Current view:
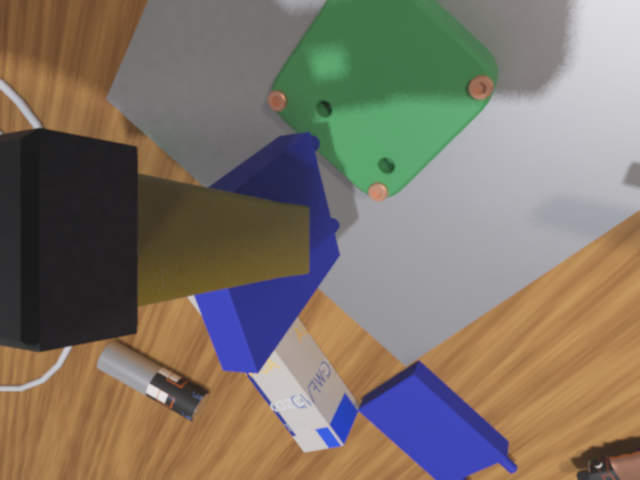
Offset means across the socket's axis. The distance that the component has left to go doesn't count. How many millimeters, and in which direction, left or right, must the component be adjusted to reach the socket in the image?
4.4 mm, right
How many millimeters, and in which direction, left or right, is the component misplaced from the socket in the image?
4.4 mm, left
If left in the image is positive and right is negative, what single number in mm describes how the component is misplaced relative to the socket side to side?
+4.4 mm
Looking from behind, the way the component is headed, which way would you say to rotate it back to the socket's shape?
Counterclockwise.
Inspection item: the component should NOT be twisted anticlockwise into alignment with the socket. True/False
False
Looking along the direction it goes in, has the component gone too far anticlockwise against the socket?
No
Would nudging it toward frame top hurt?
No
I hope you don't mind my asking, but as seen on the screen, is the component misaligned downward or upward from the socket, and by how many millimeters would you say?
Downward, 10.5 mm
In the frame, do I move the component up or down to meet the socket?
up
